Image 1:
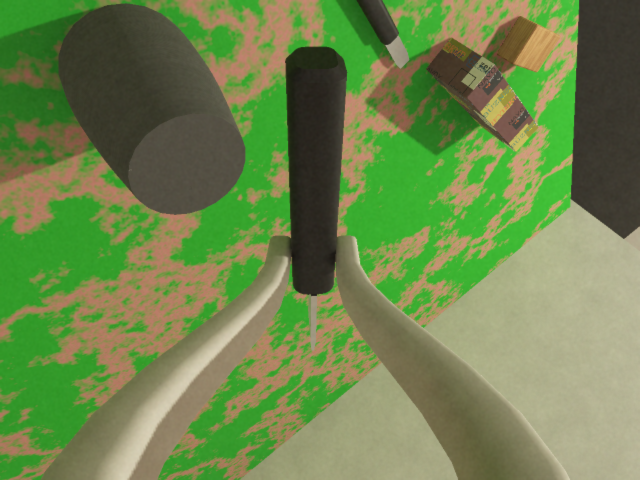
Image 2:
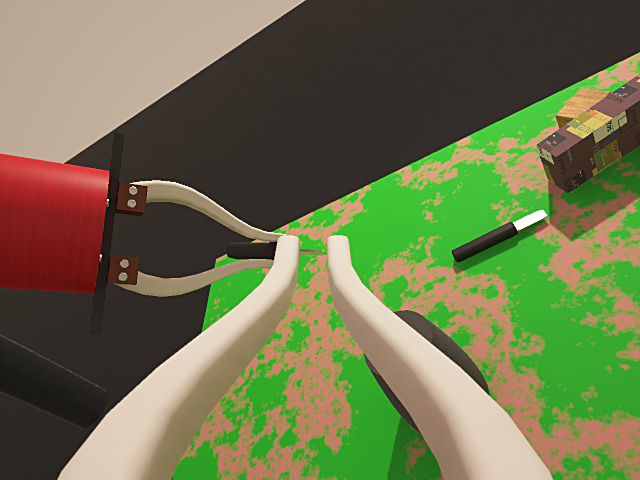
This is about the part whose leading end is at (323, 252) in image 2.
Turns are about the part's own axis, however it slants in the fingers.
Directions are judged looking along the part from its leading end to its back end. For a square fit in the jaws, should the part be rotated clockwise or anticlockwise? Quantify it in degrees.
anticlockwise, 5°
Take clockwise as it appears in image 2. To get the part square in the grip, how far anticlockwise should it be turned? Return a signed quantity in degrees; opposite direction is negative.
+5
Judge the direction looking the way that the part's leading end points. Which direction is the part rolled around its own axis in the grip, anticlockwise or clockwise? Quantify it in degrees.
anticlockwise, 5°
